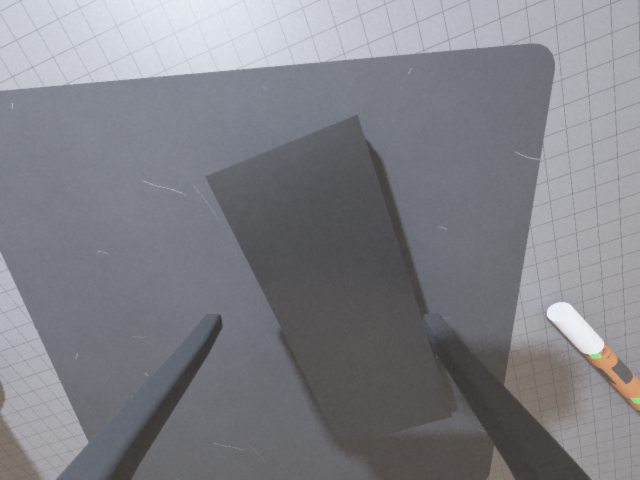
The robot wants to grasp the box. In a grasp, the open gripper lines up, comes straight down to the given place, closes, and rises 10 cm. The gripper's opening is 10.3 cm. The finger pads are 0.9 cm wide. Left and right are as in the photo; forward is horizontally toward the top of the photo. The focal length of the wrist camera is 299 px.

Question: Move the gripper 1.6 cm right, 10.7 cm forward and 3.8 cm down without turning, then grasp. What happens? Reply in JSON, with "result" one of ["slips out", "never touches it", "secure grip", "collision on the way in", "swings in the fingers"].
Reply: {"result": "never touches it"}

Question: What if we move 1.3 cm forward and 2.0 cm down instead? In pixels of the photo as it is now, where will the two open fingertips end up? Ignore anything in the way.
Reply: (230, 281) and (413, 280)

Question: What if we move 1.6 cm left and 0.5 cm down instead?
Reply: (195, 315) and (389, 315)
